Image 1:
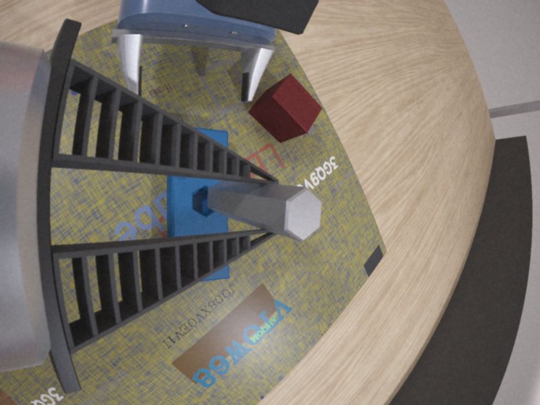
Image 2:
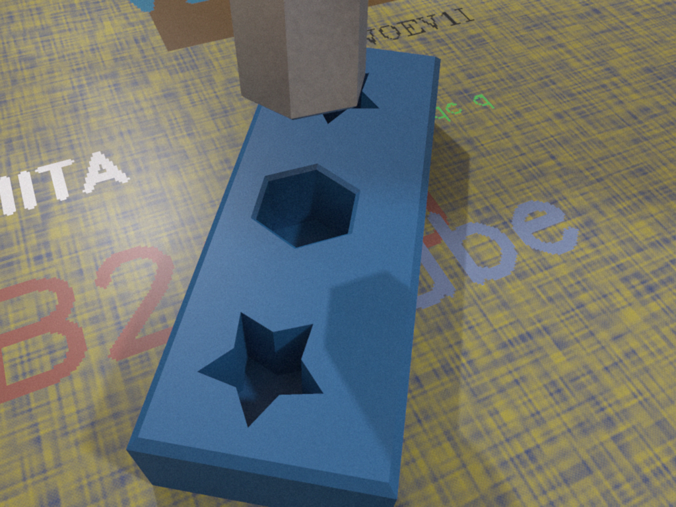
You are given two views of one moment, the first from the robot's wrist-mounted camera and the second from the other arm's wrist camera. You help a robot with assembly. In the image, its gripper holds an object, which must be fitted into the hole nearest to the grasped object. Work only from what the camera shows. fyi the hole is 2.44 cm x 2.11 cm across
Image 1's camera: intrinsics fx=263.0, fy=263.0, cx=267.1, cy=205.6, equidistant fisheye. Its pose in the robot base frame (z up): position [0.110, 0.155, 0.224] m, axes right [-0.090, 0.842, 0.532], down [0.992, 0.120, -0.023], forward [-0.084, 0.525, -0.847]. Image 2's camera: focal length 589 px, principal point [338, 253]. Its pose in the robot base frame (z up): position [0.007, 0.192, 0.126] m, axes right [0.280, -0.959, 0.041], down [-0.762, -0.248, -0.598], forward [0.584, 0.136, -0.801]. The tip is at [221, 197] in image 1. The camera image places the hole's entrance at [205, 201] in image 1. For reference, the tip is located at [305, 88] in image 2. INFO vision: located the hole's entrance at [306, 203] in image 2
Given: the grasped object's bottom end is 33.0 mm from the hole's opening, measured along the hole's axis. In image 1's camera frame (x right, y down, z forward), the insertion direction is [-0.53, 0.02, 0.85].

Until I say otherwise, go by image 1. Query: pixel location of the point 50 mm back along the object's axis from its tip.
[262, 206]
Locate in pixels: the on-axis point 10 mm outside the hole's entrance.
[209, 200]
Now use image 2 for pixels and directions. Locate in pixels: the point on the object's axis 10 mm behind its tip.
[303, 36]
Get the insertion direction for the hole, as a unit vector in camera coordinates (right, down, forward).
[-0.04, 0.60, 0.80]
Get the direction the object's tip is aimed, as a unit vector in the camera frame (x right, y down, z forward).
[0.00, 0.71, 0.70]
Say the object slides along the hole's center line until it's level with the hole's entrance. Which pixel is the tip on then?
[305, 207]
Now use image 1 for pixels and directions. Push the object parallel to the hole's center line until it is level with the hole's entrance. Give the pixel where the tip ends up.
[205, 199]
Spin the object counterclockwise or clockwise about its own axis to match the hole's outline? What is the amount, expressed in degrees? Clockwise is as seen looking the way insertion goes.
0 deg
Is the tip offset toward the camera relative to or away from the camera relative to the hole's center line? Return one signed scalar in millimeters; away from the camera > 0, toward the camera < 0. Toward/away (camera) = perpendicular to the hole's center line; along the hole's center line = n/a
0.2
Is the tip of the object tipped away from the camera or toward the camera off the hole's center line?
Toward
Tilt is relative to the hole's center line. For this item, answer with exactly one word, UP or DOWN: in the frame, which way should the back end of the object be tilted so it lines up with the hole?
UP
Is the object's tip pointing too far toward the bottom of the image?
No
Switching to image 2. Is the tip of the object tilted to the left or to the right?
The tip is tilted to the right.
